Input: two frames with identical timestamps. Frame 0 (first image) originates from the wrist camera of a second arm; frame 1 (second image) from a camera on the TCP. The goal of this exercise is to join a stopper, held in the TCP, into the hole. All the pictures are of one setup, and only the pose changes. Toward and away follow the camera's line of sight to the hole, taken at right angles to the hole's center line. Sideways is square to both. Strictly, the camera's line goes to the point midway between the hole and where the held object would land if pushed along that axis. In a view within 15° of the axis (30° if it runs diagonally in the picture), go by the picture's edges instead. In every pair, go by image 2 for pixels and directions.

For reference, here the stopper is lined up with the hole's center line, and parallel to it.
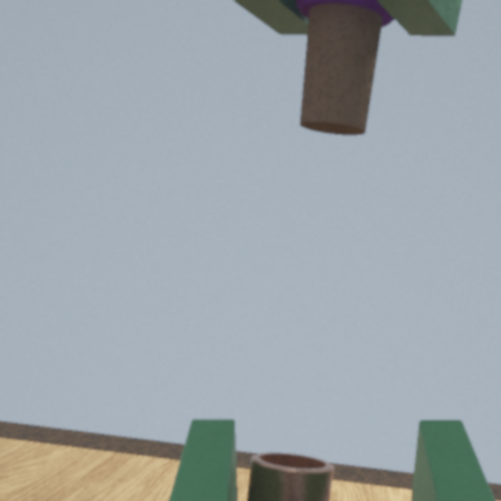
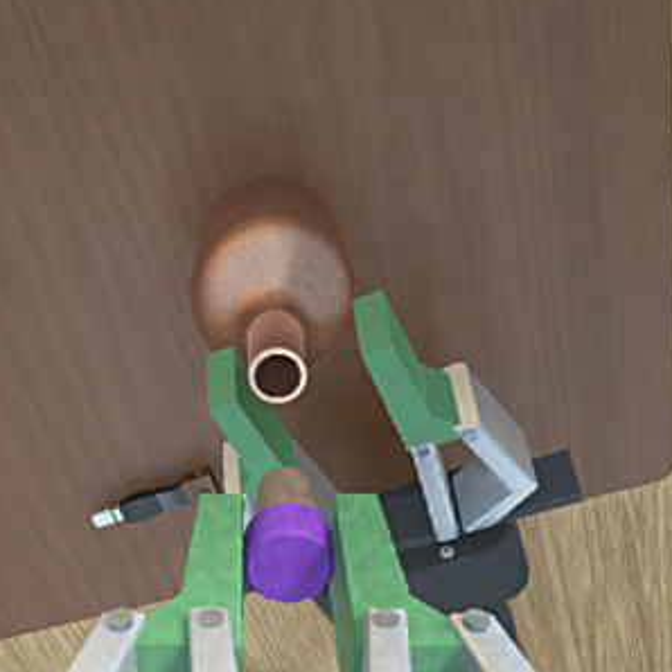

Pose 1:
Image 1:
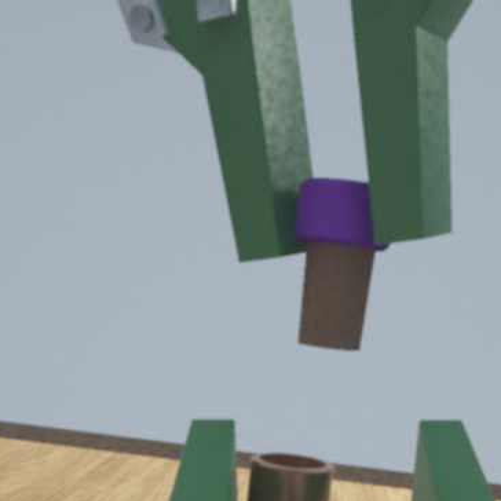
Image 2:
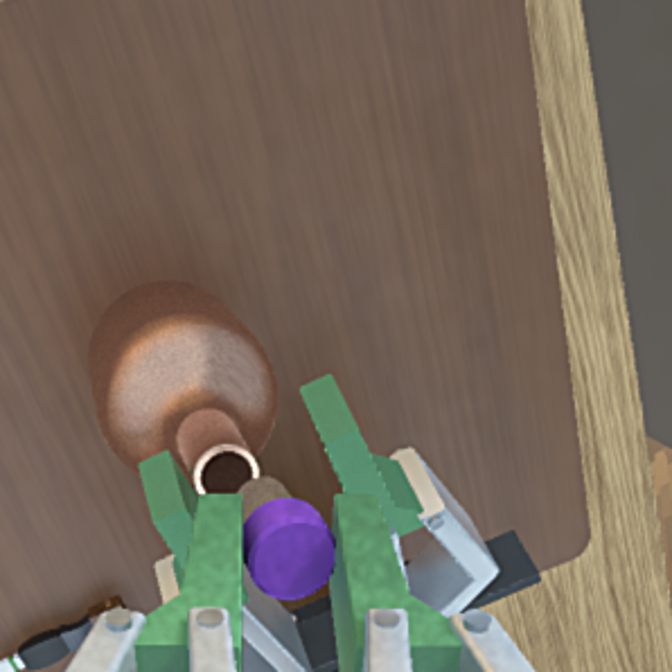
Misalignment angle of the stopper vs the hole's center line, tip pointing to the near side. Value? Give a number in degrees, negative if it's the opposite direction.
0.0
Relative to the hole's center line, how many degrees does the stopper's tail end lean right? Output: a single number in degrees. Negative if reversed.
0.0
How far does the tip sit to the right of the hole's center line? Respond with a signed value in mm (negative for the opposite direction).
+5
